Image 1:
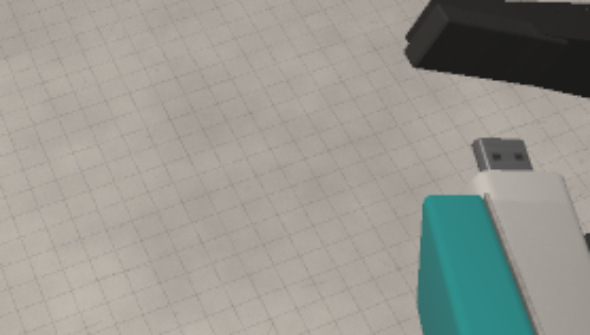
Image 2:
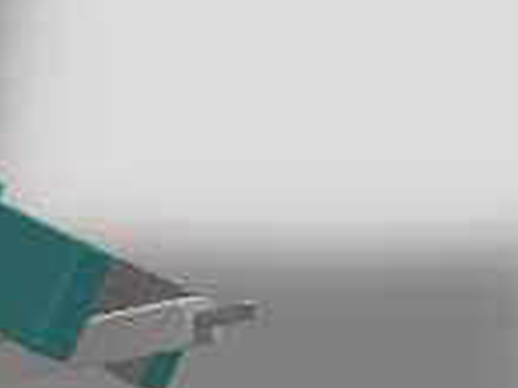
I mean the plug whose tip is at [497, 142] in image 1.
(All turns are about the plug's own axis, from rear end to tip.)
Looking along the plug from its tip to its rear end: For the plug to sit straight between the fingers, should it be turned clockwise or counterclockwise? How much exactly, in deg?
Clockwise, 19 degrees
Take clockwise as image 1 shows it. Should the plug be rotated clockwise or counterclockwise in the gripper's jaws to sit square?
Counterclockwise
